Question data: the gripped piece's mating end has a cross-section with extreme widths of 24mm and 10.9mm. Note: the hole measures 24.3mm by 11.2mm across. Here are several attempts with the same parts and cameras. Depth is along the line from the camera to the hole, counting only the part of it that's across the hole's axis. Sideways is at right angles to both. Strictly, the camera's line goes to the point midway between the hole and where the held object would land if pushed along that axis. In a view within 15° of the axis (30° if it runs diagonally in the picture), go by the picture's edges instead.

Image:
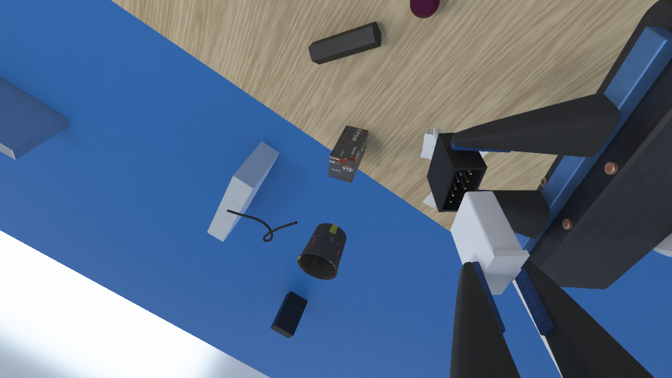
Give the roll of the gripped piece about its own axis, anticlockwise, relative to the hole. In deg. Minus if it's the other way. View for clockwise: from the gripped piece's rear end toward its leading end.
0
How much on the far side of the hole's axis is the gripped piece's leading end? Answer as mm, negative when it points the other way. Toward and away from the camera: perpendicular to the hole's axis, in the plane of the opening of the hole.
0
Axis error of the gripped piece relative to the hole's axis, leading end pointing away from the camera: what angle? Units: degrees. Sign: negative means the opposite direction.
0
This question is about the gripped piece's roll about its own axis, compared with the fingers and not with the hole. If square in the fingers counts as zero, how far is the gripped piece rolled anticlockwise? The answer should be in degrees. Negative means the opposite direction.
0

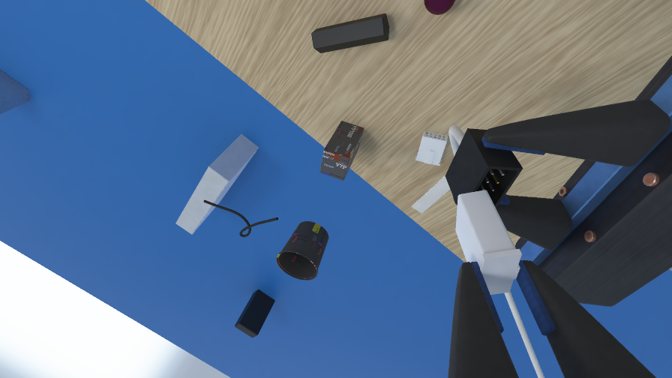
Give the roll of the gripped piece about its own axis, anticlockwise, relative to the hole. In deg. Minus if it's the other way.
19
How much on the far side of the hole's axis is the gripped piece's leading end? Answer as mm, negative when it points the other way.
3
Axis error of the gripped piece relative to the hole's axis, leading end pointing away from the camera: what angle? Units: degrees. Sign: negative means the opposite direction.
0
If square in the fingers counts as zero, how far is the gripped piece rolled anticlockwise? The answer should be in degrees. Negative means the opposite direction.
13

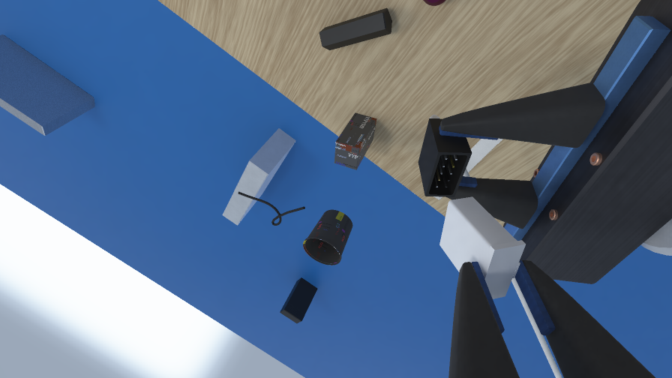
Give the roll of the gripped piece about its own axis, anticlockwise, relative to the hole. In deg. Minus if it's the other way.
0
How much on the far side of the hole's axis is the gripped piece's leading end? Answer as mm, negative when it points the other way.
7
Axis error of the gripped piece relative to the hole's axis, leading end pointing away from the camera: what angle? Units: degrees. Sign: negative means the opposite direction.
7
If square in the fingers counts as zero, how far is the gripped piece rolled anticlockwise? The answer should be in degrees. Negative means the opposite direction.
1

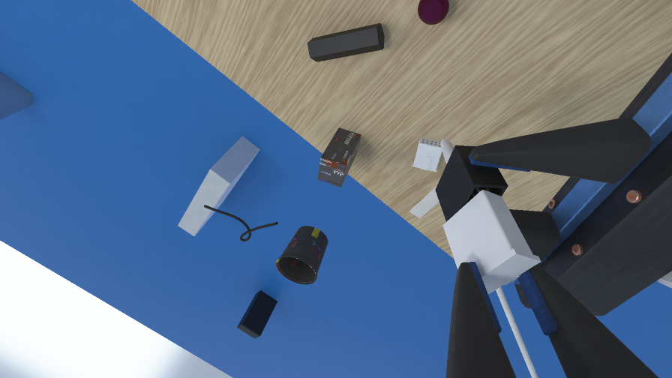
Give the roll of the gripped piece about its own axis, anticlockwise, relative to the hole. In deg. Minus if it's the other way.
-20
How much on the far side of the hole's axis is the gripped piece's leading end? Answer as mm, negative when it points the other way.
0
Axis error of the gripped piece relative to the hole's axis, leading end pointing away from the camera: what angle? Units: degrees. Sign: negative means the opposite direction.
0
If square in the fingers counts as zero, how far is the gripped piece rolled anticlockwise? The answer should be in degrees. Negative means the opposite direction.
-26

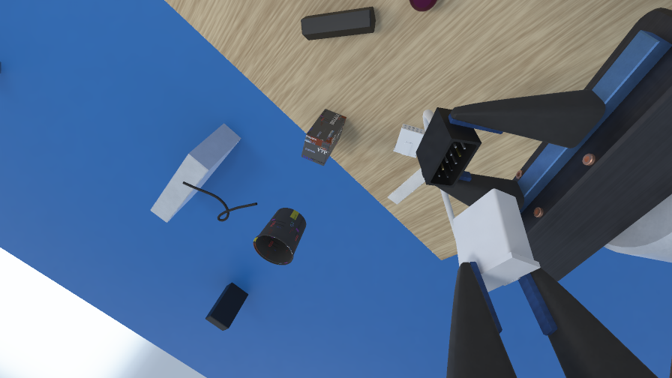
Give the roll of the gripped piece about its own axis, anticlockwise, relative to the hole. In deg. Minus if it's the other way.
-12
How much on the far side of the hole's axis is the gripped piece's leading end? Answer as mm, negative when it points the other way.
6
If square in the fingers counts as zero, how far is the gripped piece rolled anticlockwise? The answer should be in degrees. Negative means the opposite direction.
-22

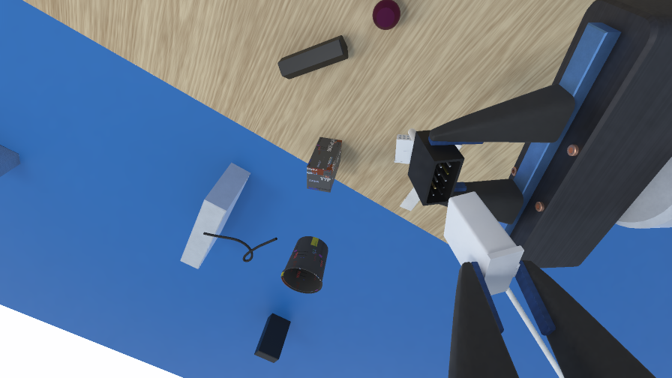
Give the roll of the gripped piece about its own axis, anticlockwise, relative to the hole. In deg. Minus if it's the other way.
8
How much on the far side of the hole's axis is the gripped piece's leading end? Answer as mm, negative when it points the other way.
-2
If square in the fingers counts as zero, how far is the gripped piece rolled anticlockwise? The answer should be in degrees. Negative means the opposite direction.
8

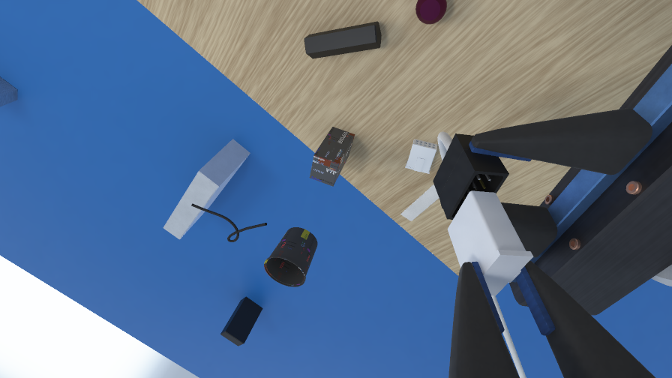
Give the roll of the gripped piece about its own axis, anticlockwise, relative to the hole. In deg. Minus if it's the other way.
1
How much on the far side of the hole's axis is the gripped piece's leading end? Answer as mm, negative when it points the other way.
5
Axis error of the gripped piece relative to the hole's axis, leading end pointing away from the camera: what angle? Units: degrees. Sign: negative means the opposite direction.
-1
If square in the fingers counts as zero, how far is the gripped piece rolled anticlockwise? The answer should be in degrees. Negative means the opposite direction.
-8
